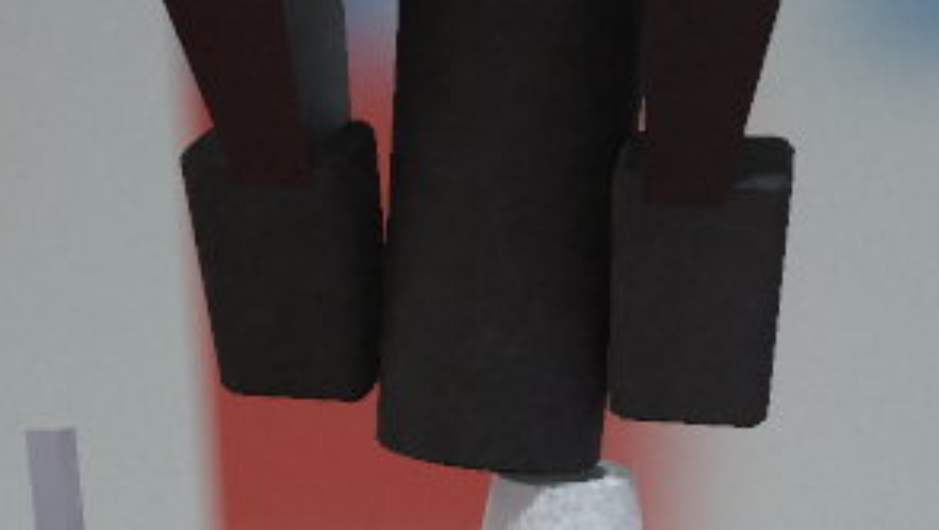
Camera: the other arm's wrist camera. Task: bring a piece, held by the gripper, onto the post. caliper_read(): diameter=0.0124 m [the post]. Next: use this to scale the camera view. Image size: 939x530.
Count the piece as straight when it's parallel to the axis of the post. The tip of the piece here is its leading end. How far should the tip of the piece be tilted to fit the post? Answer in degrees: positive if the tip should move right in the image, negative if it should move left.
+4°
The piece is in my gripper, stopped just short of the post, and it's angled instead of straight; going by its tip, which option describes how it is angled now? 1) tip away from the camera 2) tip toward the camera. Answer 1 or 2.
2
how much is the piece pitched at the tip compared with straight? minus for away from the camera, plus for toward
+3°
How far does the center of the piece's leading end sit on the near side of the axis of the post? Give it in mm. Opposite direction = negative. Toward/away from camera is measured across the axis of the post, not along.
-1.3
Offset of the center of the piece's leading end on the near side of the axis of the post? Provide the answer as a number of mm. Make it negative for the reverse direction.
-1.3
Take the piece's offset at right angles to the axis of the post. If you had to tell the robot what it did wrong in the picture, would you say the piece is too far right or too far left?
I'd say it's too far left.
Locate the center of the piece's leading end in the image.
(488,451)
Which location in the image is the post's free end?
(564,471)
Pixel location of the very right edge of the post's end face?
(634,473)
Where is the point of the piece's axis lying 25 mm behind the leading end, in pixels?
(522,46)
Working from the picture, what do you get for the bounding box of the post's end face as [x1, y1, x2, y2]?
[494, 455, 633, 488]
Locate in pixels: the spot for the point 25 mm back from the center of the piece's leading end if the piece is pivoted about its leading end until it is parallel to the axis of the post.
(491,41)
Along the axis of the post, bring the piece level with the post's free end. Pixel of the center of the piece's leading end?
(488,464)
